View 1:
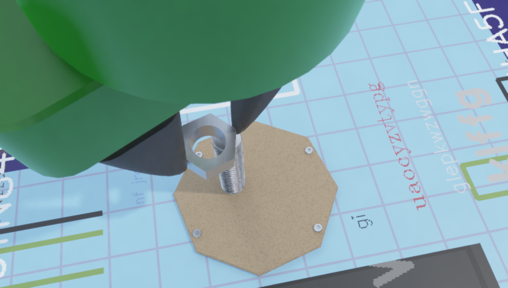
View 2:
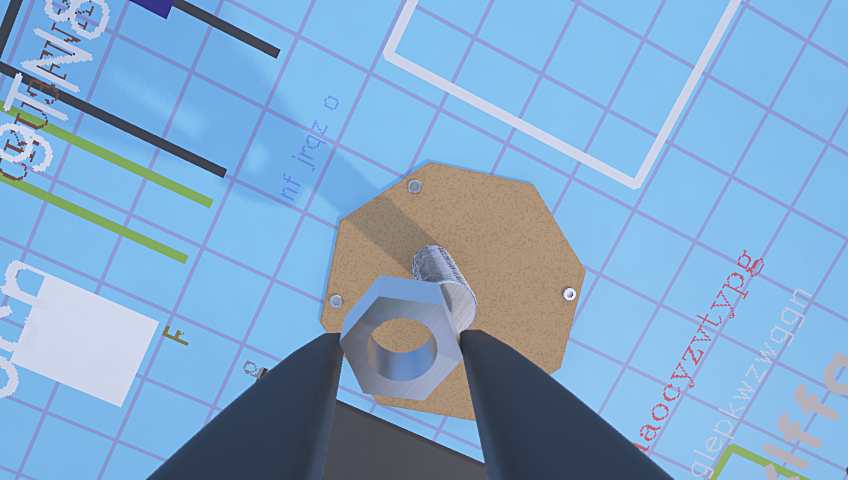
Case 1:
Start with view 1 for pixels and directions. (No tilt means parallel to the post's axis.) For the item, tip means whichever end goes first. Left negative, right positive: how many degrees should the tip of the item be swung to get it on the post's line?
3°
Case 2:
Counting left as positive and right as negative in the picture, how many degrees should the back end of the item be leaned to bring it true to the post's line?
3°
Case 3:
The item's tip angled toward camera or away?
away
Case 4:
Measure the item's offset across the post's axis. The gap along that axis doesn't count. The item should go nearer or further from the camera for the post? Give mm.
Further, 8 mm.
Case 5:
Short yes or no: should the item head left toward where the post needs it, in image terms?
No
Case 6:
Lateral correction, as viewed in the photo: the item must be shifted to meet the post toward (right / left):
Right
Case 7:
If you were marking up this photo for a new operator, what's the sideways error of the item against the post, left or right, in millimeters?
Left, 10 mm
